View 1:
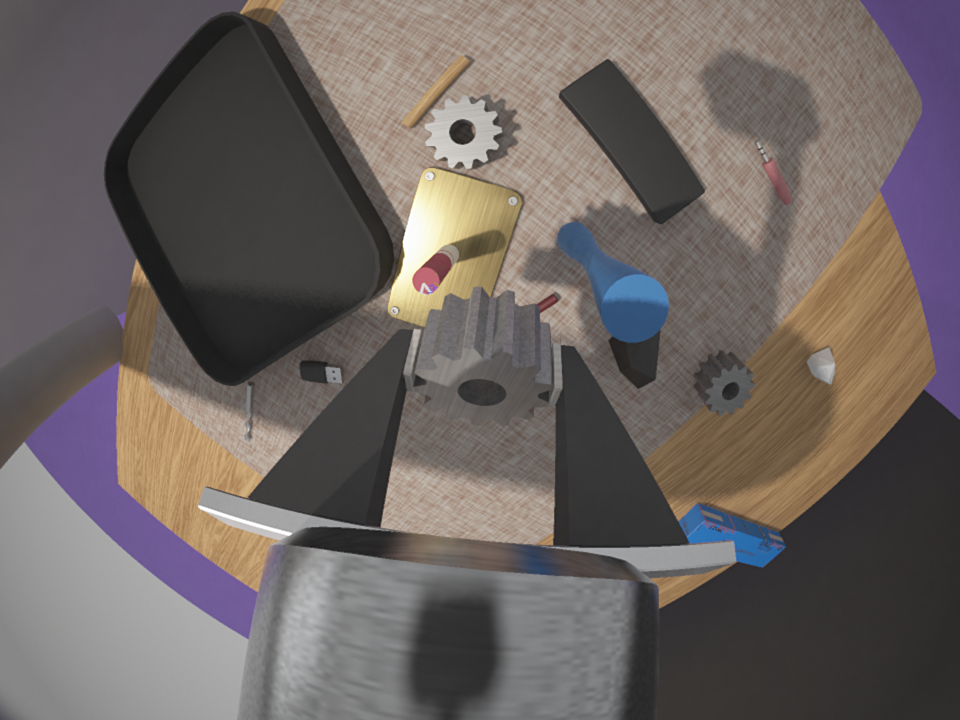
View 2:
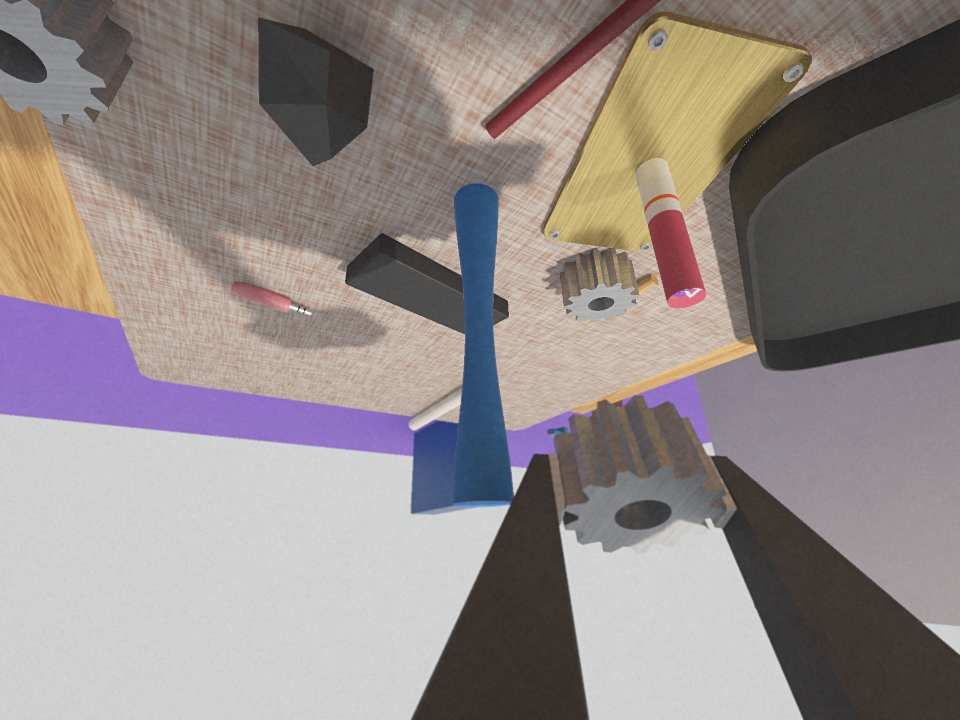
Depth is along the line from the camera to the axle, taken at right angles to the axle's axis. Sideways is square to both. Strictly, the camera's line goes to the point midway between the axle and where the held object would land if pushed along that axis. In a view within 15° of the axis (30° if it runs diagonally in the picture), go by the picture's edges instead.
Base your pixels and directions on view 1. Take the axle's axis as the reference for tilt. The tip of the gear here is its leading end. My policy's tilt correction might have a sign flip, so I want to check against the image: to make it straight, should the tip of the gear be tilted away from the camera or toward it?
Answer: The tip should be tilted away from the camera.

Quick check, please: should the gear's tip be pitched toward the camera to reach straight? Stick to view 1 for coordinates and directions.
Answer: No

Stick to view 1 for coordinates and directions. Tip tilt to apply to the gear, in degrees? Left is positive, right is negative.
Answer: -11°

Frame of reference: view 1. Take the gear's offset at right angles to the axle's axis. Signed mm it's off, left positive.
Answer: -29 mm

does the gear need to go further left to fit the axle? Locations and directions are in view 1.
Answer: yes
